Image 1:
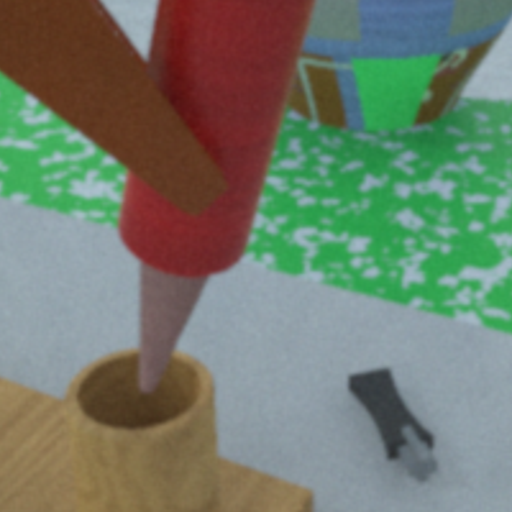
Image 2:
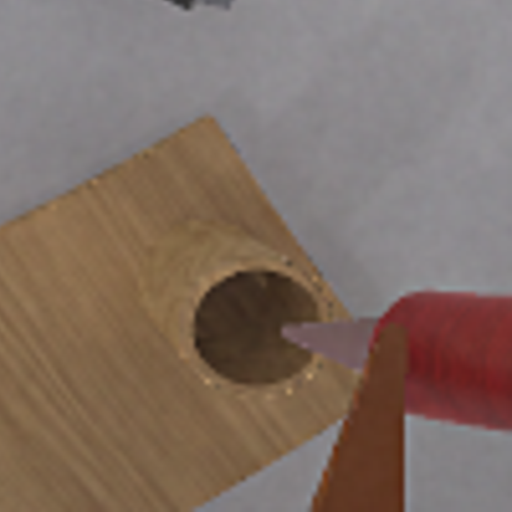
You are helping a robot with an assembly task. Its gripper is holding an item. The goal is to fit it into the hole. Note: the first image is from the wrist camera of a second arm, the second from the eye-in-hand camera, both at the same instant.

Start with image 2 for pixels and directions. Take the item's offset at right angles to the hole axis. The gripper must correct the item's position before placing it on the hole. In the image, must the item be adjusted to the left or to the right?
To the left
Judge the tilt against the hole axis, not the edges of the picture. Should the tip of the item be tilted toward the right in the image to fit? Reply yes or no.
yes
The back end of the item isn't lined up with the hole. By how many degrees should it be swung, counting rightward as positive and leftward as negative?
-16°
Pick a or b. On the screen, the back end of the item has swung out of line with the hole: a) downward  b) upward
b
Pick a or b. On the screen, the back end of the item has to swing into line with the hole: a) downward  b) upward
a
